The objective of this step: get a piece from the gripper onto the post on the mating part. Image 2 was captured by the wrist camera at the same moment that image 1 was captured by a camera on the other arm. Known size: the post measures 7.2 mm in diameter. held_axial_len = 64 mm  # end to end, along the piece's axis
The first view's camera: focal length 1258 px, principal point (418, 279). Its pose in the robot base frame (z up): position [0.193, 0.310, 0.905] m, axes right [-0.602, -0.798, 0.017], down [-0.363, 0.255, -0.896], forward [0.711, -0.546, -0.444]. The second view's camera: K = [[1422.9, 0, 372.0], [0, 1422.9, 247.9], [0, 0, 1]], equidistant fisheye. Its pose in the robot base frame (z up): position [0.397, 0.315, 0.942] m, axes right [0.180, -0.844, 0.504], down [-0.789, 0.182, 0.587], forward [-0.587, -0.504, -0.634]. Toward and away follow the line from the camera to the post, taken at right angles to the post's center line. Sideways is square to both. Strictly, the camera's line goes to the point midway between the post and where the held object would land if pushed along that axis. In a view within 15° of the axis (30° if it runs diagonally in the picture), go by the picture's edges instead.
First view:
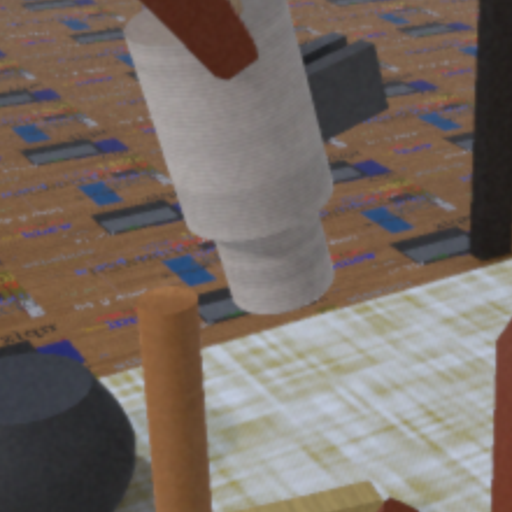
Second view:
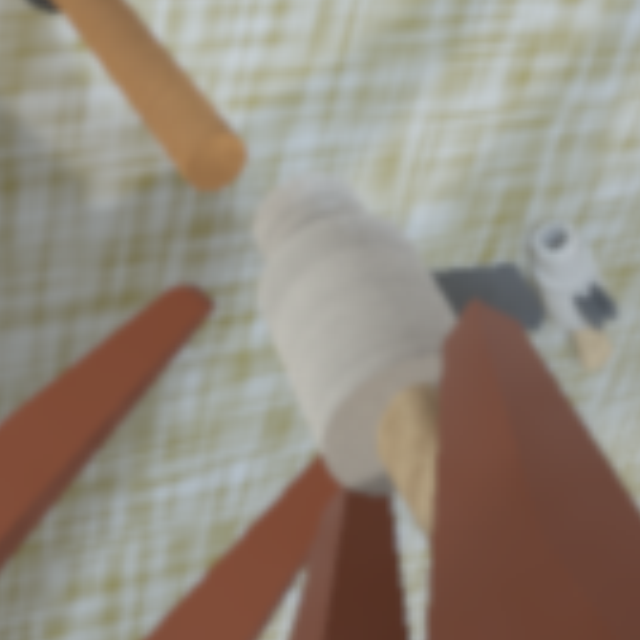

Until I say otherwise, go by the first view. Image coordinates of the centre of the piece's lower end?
(284, 286)
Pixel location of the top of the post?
(167, 299)
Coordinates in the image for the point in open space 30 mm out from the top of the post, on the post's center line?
(147, 52)
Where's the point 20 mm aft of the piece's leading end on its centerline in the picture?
(240, 134)
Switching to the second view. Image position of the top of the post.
(216, 163)
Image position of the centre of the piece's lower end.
(307, 218)
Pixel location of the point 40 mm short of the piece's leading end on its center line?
(432, 470)
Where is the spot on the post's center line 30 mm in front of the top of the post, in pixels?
(361, 346)
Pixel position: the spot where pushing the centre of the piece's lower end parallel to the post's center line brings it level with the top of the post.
(299, 208)
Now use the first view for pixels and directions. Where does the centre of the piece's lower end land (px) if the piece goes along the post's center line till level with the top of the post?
(284, 300)
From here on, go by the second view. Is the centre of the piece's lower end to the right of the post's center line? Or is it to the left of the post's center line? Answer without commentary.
Right
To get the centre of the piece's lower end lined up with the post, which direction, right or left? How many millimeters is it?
Left, 3.8 mm
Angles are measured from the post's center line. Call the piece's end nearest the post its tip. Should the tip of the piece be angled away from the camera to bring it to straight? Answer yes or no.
no
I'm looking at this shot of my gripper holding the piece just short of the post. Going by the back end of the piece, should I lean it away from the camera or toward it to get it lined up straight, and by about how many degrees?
Away from the camera, 10°
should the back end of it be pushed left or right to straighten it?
right
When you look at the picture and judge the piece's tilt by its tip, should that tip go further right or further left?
The tip should go further left.
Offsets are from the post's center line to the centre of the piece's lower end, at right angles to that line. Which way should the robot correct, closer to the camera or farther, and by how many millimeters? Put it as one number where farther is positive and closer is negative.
-13.3 mm
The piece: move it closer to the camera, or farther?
Closer
